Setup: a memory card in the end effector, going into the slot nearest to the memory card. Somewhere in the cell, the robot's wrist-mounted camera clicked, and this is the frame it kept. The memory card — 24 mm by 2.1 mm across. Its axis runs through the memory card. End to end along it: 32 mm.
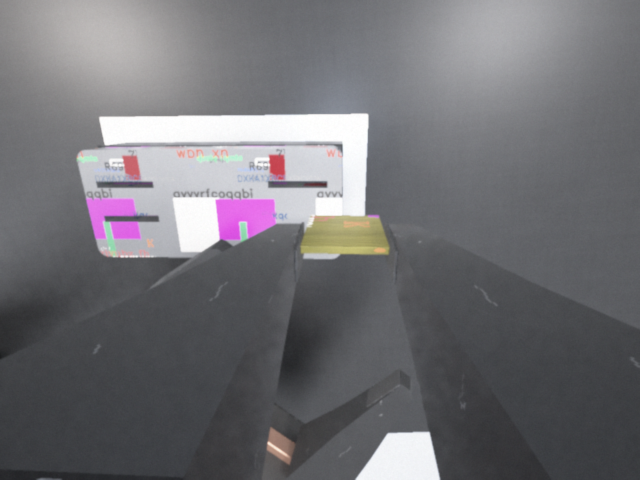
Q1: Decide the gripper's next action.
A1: Shift the memory card 0.0191 m left and 0.0074 m up in the image. Then push it straight in.
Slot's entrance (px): (297, 184)
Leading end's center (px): (344, 217)
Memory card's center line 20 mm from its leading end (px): (344, 236)
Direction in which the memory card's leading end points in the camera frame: [0.07, -0.34, 0.94]
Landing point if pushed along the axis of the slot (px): (343, 202)
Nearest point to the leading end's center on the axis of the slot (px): (290, 196)
